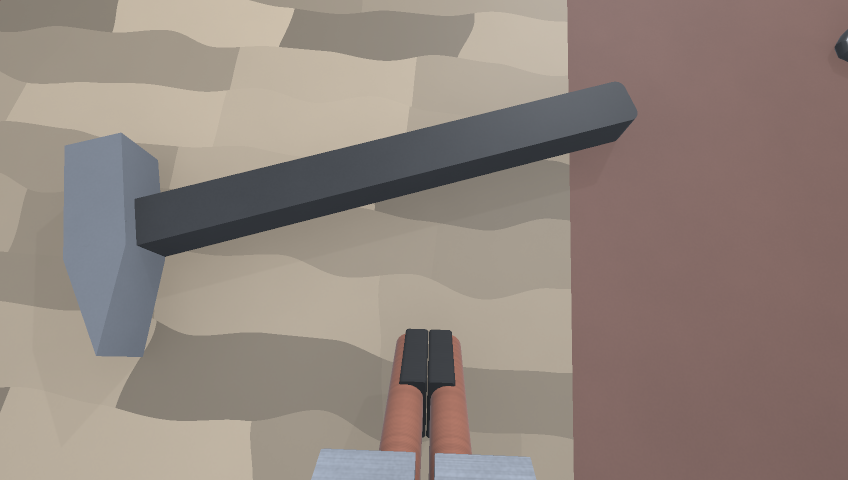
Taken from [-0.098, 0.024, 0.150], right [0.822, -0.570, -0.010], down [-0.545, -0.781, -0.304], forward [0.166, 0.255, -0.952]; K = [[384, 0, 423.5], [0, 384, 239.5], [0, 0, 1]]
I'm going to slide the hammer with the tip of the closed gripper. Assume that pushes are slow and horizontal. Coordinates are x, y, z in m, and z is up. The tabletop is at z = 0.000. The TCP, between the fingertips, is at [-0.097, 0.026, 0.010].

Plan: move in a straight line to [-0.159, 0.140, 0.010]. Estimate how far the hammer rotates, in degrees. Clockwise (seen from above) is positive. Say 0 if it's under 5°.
-18

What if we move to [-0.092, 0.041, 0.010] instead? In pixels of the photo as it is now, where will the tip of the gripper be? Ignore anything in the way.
[413, 310]

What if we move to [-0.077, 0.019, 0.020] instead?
[489, 336]
